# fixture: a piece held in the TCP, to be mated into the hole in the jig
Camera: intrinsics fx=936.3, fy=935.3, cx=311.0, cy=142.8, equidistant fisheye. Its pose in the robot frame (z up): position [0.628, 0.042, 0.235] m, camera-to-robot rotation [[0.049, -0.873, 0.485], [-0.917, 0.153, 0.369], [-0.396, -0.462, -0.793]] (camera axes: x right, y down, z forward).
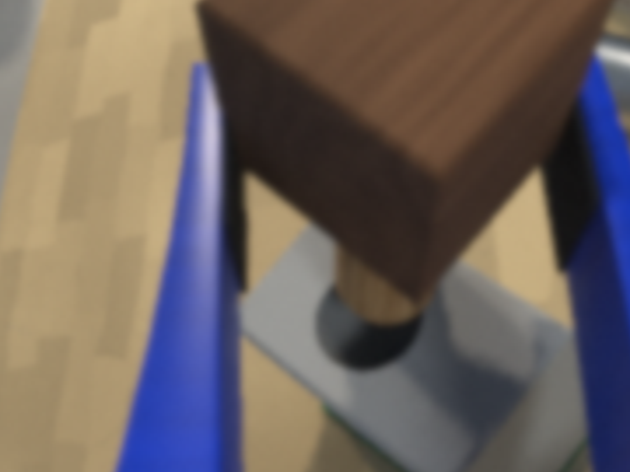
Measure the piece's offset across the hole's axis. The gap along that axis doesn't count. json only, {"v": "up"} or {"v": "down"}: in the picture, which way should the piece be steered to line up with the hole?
{"v": "down"}
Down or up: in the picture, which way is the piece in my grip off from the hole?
up
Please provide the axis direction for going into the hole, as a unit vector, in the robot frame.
[-0.06, 0.05, -1.00]
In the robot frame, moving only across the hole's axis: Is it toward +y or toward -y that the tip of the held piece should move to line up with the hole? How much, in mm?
3.2 mm +y
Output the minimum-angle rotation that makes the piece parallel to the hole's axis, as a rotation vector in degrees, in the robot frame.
[-19, 1, 1]
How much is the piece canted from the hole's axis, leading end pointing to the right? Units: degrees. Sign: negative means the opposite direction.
-19
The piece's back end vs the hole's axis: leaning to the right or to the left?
right
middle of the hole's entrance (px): (368, 317)
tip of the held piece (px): (386, 274)
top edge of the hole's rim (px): (366, 266)
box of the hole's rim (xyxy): [314, 265, 423, 371]
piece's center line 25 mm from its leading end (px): (394, 190)
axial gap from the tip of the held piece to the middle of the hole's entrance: 2.5 mm
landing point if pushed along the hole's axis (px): (391, 281)
